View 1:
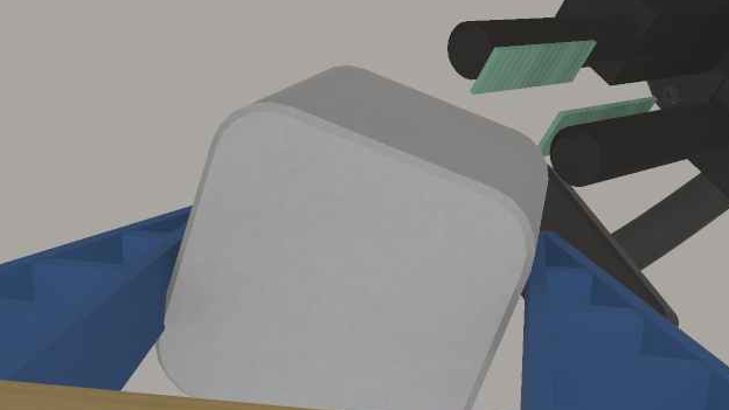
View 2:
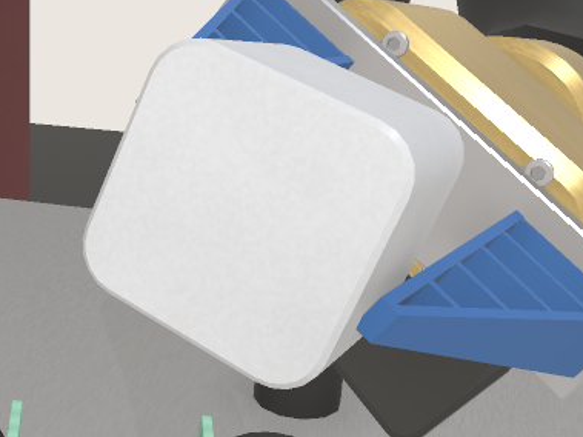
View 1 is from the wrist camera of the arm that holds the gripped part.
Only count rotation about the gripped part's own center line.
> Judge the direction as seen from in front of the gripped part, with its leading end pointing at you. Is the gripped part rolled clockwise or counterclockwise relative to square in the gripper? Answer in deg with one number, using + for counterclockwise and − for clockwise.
17
